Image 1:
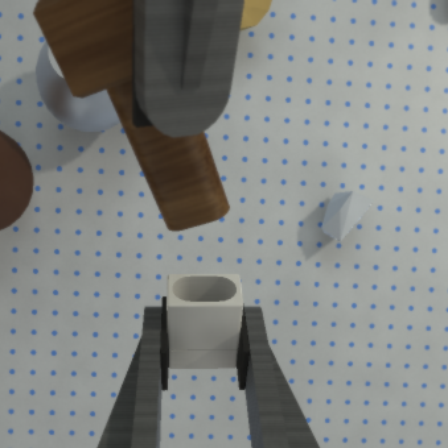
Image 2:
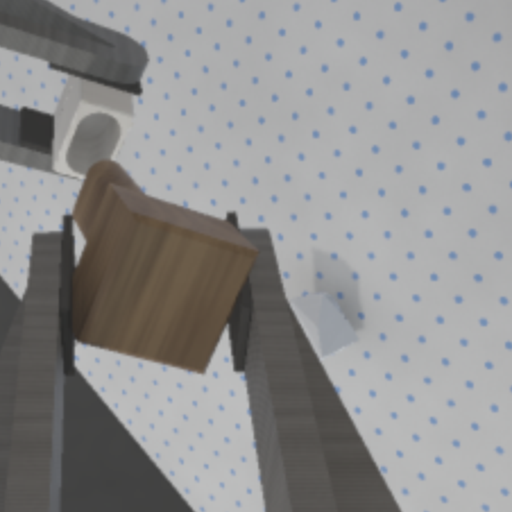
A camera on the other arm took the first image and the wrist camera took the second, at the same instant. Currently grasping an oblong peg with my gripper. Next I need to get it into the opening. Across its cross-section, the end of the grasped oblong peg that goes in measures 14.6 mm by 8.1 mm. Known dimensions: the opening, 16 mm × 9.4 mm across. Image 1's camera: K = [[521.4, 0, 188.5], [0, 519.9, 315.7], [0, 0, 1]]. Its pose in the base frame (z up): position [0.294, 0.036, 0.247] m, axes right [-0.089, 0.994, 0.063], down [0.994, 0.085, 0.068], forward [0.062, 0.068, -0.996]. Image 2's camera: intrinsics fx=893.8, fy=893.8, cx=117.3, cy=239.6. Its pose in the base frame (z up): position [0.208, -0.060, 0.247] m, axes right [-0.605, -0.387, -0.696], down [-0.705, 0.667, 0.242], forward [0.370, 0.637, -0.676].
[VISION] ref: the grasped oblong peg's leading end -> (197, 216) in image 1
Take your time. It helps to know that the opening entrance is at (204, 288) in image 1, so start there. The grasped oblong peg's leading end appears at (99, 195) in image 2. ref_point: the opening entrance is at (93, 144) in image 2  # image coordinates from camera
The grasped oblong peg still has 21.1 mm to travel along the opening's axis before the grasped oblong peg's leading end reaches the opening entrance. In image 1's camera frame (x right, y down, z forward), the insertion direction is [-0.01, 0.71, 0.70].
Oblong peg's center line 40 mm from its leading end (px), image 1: (122, 23)
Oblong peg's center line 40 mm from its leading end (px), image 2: (155, 276)
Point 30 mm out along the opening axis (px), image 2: (96, 232)
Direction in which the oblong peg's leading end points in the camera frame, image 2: [-0.23, -0.35, 0.91]
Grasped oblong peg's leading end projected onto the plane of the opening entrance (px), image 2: (96, 137)
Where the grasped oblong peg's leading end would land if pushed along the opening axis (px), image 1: (196, 288)
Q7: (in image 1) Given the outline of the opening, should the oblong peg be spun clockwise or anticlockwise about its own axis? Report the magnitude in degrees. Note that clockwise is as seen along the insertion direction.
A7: Anticlockwise, 2.9°
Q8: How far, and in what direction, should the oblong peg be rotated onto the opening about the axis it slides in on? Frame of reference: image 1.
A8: 2.9 degrees counterclockwise
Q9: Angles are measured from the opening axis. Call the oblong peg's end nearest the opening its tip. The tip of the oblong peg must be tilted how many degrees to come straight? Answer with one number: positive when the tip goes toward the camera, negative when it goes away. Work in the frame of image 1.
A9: -3.1°
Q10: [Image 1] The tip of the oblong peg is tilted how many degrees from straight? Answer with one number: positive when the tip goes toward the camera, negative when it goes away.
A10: +3.1°
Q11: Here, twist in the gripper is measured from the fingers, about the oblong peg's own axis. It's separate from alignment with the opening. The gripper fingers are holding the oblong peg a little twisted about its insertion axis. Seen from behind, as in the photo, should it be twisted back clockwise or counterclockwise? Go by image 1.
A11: Counterclockwise
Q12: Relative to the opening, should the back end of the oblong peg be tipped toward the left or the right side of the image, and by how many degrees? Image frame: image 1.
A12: Toward the right side, 20.2 degrees
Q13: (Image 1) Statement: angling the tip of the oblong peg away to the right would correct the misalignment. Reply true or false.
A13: false
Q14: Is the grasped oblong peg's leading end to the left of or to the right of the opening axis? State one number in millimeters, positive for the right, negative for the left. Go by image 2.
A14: 0.9
